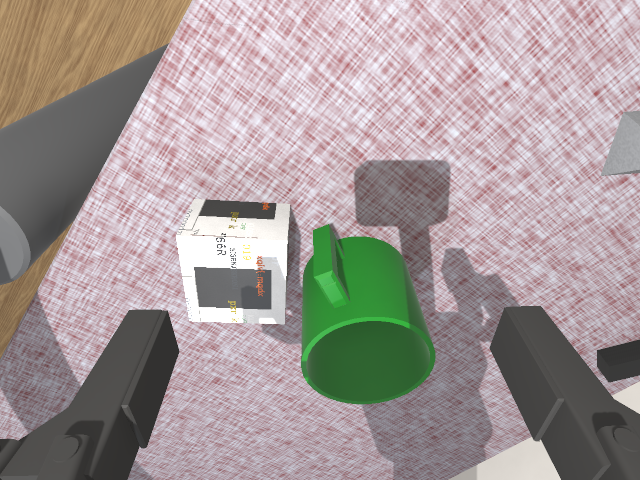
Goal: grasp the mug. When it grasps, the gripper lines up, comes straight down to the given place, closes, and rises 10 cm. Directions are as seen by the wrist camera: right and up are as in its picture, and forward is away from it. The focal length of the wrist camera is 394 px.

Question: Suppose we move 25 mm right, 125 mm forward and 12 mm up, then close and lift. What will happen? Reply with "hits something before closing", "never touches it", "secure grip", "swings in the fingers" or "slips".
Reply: secure grip

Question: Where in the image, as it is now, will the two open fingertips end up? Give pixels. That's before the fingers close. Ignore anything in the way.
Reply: [292, 263] and [446, 262]

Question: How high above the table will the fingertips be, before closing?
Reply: 59 mm
